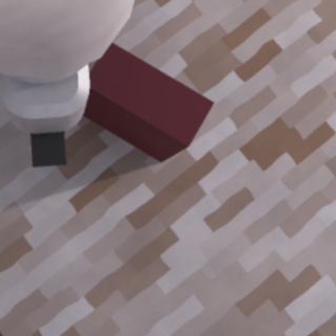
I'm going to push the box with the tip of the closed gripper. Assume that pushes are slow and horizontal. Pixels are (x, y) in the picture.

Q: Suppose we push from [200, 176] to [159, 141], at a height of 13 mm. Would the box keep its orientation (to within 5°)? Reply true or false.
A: true
